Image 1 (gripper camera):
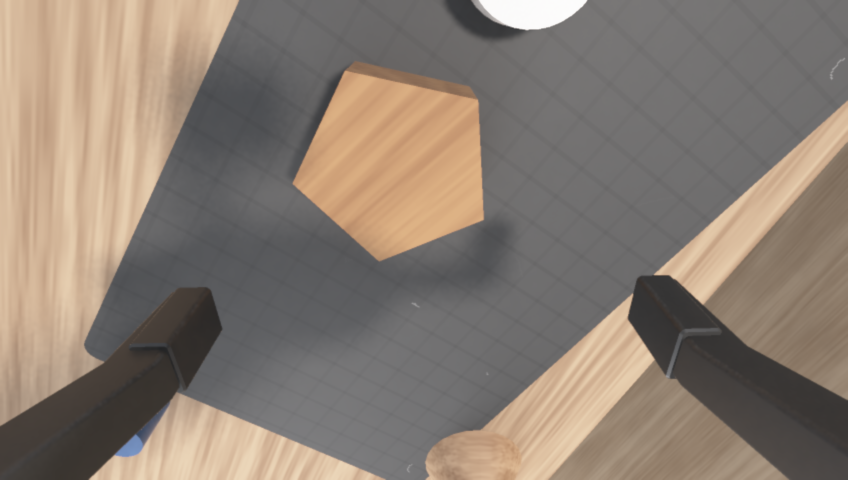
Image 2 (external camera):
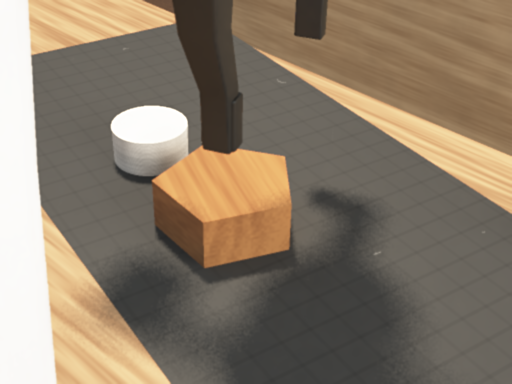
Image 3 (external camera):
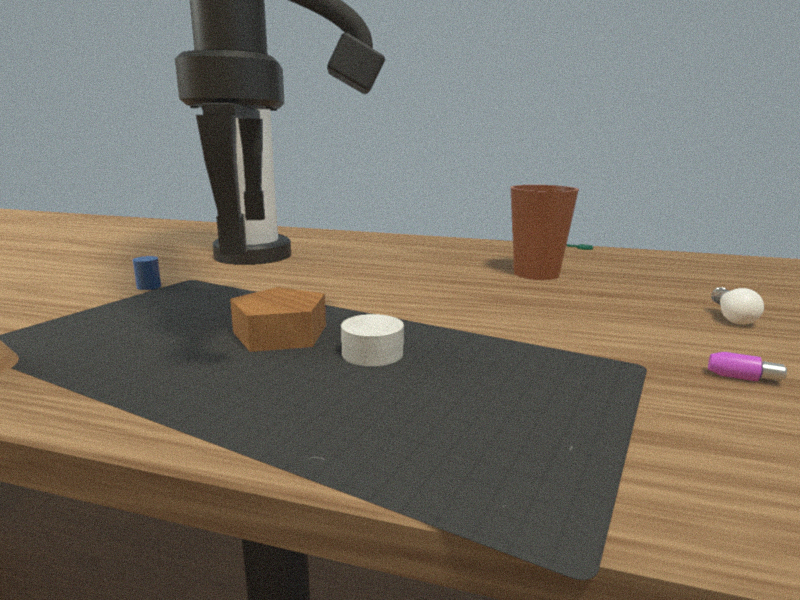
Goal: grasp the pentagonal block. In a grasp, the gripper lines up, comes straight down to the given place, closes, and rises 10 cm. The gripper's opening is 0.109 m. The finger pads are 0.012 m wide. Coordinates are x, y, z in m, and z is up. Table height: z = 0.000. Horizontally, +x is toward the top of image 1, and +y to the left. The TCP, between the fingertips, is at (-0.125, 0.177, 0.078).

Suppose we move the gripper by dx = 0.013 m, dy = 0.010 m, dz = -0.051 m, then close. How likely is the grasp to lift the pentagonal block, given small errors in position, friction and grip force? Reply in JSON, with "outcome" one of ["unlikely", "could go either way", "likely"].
{"outcome": "could go either way"}

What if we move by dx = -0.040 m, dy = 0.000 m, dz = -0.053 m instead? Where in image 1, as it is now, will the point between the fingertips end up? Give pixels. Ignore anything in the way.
(422, 304)

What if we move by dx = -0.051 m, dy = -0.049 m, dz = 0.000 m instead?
(578, 432)
